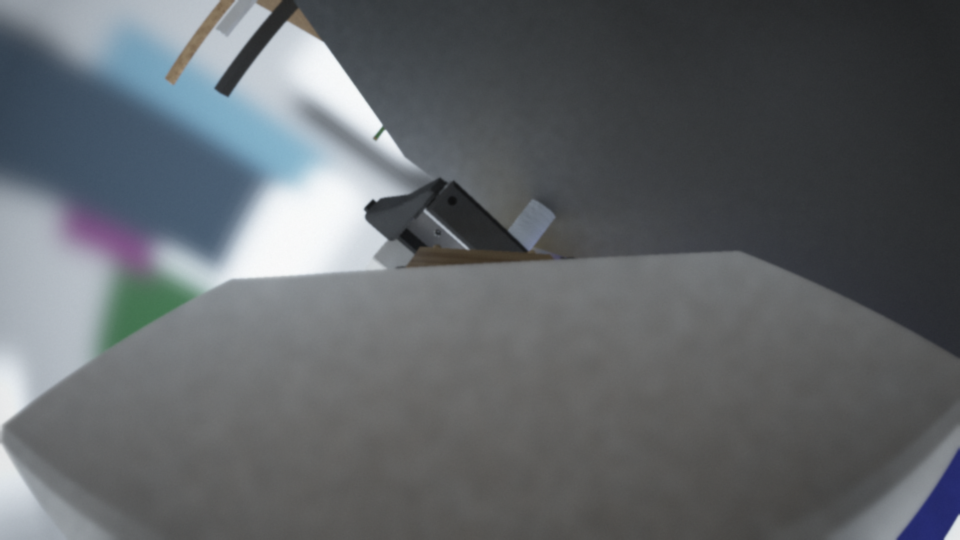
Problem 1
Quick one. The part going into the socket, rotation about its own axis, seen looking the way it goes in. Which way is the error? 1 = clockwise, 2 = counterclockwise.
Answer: 2
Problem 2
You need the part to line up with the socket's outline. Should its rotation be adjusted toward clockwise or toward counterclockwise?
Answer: It should be adjusted toward clockwise.
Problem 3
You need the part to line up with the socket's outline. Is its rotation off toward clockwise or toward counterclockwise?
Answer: It's off toward counterclockwise.
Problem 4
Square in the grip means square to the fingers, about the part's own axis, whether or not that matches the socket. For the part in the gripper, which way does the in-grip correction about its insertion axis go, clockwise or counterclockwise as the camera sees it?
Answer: counterclockwise
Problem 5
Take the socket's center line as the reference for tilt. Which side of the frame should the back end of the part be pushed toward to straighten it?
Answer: Right
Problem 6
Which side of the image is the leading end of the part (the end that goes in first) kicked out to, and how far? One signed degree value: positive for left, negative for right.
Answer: -6°
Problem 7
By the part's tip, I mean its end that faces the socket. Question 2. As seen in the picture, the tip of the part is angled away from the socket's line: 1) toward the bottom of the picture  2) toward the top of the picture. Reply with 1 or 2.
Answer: 2
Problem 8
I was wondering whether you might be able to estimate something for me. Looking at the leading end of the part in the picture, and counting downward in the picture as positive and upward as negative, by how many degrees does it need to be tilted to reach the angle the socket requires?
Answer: +2°
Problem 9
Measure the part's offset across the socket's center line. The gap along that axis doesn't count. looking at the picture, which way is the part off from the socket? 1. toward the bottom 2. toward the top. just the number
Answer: 1
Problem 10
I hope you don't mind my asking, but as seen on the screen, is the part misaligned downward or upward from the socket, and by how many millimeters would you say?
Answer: Downward, 7 mm
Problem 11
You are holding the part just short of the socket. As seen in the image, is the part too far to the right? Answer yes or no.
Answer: No
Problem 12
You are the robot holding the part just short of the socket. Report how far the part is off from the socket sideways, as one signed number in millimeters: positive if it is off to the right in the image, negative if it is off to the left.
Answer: -2 mm
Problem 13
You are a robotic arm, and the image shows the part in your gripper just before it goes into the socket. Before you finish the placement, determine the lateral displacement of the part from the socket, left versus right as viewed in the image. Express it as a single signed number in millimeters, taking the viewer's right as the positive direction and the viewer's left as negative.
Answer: -2 mm
